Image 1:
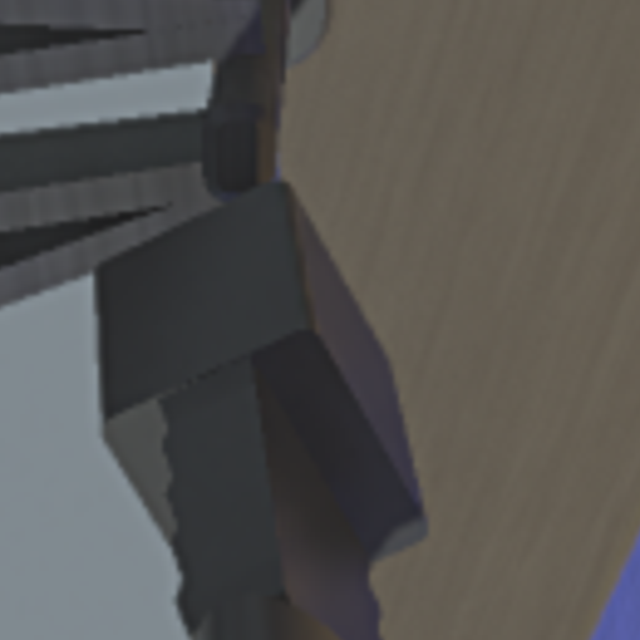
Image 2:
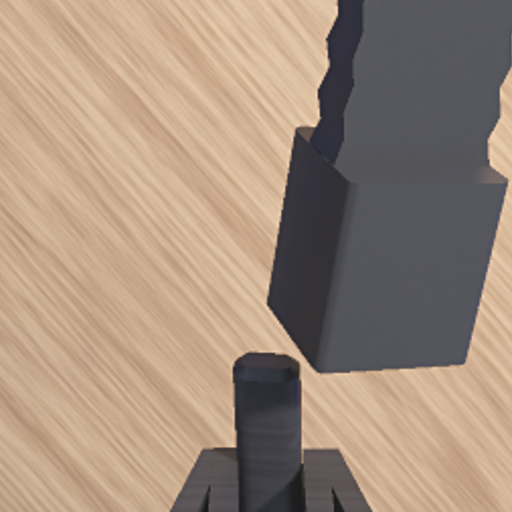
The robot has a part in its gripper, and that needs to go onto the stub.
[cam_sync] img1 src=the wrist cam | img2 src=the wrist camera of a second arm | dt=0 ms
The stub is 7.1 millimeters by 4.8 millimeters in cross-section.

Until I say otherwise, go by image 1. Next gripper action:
Swing the part's back end 7 degrees left and 8 degrees towards the camera, pivoting on its leading end. Roll it 27 degrees clockwise, as seen from its back end. Shift the part 1.7 mm left and 9.8 mm towards the camera. Then slide it straight on.
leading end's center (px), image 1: x=243, y=318
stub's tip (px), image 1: x=237, y=157
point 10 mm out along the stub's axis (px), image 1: x=230, y=203
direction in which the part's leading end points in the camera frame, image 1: [-0.04, -0.44, 0.90]
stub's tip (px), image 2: x=266, y=360
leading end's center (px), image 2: x=363, y=333
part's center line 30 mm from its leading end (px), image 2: x=418, y=54
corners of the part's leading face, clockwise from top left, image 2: x=262, y=302, x=404, y=297, x=469, y=366, x=315, y=376
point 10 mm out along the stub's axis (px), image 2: x=264, y=279
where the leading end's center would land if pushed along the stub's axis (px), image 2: x=362, y=363
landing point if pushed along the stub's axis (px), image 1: x=245, y=299
